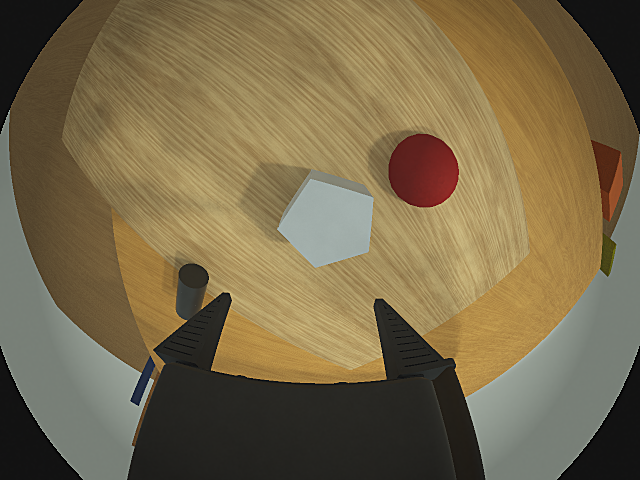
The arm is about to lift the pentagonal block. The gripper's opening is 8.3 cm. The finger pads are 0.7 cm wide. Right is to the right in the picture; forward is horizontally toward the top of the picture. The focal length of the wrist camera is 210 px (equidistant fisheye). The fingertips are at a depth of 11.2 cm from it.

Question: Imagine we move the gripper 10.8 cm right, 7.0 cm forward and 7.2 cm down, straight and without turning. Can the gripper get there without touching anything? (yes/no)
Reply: yes

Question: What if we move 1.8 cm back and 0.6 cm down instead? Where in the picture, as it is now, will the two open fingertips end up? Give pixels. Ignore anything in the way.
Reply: (240, 308) and (367, 313)

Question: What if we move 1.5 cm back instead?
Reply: (237, 313) and (370, 318)
